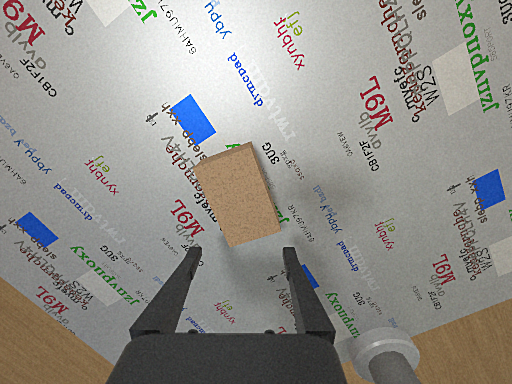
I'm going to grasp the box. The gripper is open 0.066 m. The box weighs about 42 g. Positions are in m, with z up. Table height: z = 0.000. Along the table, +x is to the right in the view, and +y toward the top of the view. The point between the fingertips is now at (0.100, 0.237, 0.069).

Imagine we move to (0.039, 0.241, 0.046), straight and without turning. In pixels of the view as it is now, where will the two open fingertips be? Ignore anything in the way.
(141, 230) and (213, 231)

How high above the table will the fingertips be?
0.046 m

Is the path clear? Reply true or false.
true
